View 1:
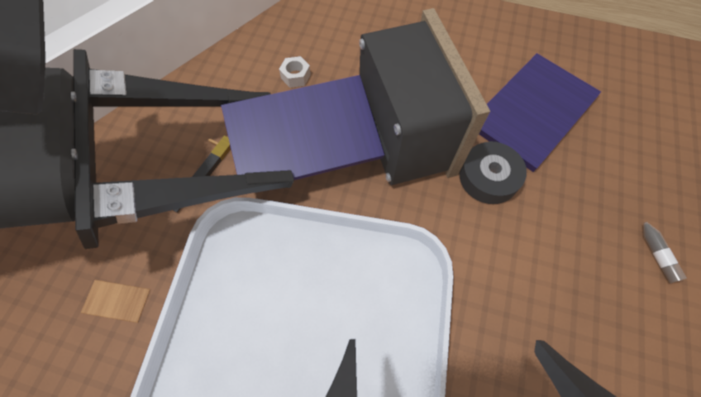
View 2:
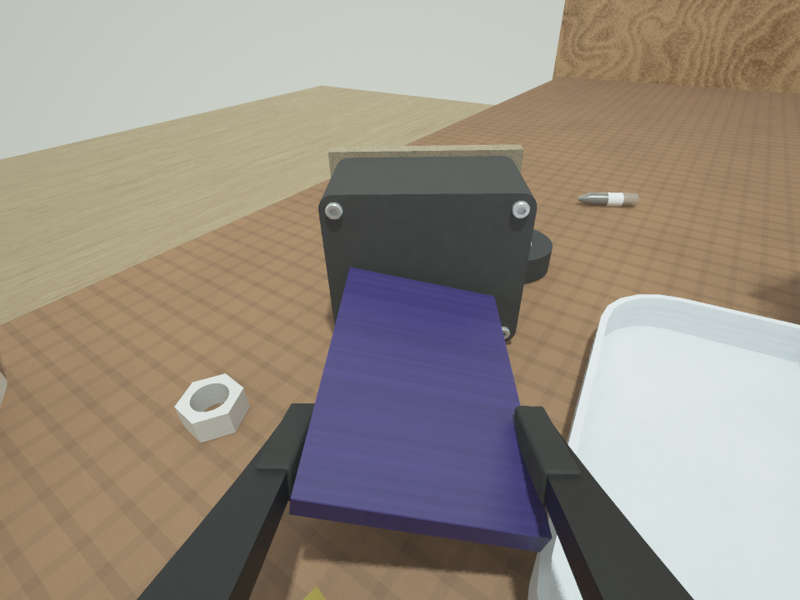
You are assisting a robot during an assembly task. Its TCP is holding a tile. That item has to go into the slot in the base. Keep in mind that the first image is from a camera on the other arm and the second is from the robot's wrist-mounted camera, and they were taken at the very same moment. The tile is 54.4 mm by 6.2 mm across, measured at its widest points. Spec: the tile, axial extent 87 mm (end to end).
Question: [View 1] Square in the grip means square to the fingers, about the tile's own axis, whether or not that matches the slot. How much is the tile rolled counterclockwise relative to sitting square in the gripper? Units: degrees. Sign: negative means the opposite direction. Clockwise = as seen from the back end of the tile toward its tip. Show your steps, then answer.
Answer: Across its tip, its midline runs from [359, 77] to [383, 156]
Square in the fingers, that would run from [358, 83] to [384, 152]
So it's rolled about 13° clockwise
Answer: -13

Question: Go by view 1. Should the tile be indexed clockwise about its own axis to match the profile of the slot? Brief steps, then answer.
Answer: Across its tip, its midline runs from [359, 77] to [383, 156]
Matched to the slot, that would run from [358, 83] to [384, 152]
So it's rolled about 13° clockwise
Answer: no

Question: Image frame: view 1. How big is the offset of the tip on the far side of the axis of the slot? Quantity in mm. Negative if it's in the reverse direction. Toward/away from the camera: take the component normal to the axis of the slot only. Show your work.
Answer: View 1: tip at [371, 116], slot at [374, 123]
View 2: tip at [421, 288], slot at [421, 302]
Let g be the gap along the axis, d the offset away from view 1's camera, and s the offset downward in view 1
s ≈ -5.0 mm
In view 1 it looks 1.2 mm out along the axis: 0.97 g + 0.23 d = 1.2
In view 2 it looks 0.1 mm across the axis (right is positive): -0.58 d + 0.82 s = 0.1
Solving: g = 3.0 mm, d = -7.2 mm
Answer: -7.2
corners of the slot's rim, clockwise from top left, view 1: [362, 87], [389, 155], [388, 161], [362, 94]
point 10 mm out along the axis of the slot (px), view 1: [360, 127]
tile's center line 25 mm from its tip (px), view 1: [332, 125]
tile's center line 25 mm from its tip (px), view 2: [421, 331]
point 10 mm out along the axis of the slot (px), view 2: [421, 318]
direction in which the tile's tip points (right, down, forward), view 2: [0.04, -0.57, 0.82]
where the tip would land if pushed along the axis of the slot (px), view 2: [421, 284]
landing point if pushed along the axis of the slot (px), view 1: [375, 115]
